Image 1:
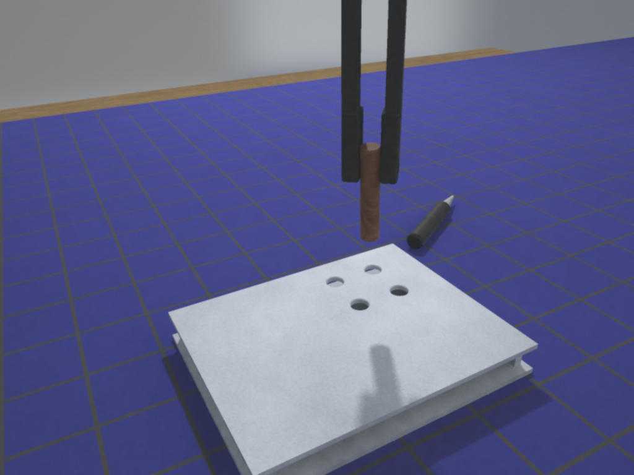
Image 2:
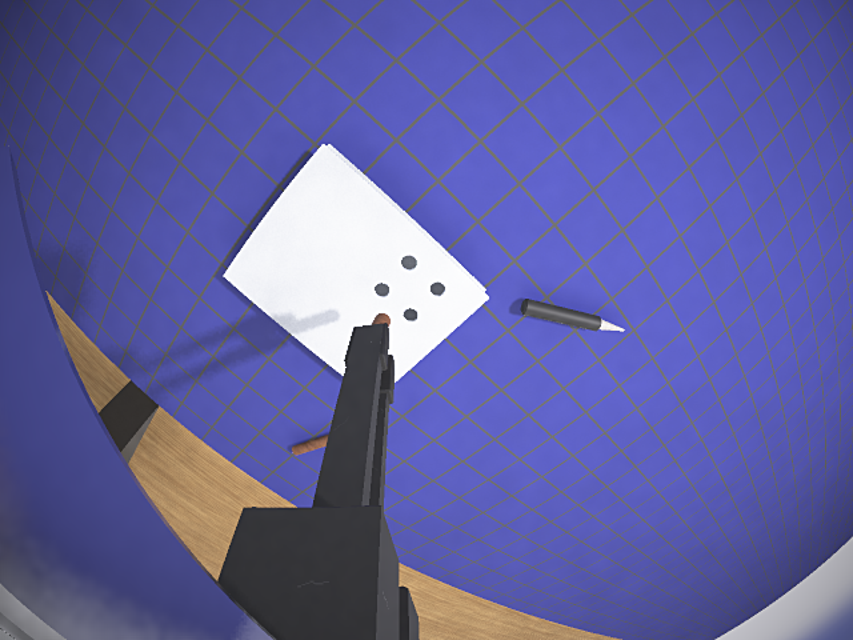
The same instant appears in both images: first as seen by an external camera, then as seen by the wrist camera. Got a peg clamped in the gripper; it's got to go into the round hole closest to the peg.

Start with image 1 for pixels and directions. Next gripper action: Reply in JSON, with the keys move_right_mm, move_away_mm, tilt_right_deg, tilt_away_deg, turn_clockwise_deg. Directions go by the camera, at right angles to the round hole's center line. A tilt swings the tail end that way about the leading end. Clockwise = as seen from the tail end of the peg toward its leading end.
{"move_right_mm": -3.2, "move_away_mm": -2.7, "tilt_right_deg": 1, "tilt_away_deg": 6, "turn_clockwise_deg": 0}

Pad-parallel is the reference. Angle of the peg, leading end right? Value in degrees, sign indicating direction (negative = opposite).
0
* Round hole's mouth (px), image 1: [359, 304]
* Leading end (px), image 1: [369, 237]
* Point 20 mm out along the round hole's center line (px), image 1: [360, 257]
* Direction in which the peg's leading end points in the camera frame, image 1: [0.05, 0.82, 0.56]
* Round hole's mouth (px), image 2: [381, 290]
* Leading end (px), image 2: [382, 320]
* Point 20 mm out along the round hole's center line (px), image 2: [376, 307]
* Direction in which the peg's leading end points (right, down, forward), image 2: [0.12, -0.42, 0.90]
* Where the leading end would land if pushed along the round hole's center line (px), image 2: [388, 295]
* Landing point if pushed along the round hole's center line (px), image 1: [368, 300]

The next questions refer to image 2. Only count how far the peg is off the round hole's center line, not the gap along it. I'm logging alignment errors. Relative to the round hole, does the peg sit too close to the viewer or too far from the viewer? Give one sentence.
It sits too far from the viewer.

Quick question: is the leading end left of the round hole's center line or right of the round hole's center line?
Right
